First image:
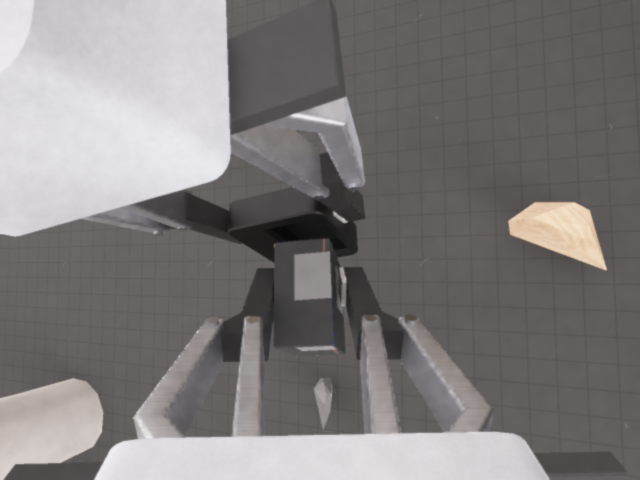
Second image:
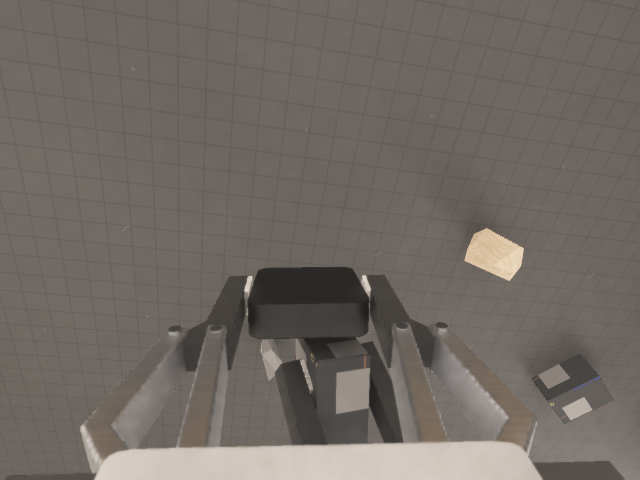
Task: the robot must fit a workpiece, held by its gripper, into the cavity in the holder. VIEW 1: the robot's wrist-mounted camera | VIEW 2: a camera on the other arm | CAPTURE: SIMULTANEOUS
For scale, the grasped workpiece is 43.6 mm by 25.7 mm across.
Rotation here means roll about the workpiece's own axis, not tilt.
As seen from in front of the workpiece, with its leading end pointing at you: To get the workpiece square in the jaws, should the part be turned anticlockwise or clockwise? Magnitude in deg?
12 degrees anticlockwise

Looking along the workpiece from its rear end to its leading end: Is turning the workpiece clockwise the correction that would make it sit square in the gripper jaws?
yes

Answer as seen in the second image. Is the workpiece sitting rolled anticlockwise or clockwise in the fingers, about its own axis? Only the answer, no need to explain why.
clockwise

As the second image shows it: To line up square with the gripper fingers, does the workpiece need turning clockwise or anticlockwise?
anticlockwise
